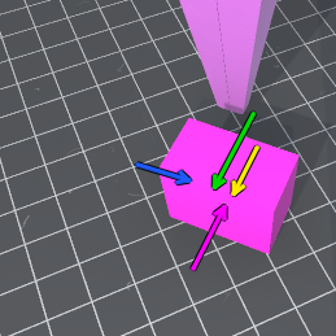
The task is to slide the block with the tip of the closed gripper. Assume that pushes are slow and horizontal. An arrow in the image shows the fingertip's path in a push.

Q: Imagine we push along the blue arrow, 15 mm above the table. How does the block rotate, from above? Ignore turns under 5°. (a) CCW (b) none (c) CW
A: b
